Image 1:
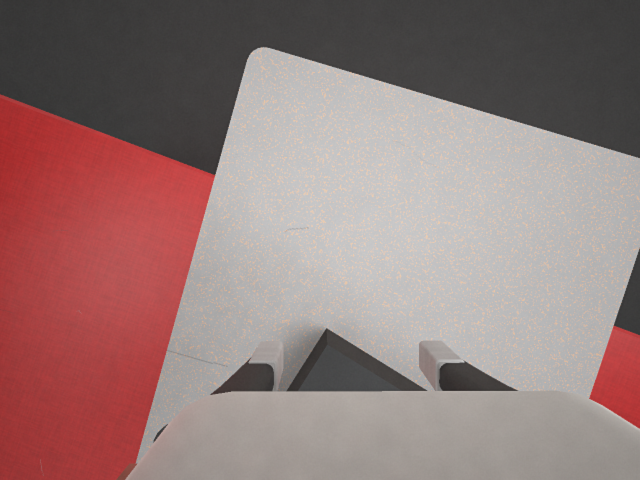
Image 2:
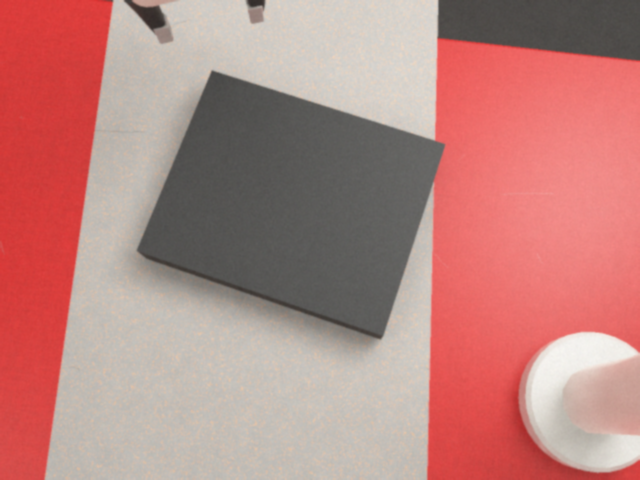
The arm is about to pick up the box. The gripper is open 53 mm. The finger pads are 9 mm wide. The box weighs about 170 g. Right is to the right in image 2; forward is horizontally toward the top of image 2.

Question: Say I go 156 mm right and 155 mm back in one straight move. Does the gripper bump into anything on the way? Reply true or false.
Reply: false
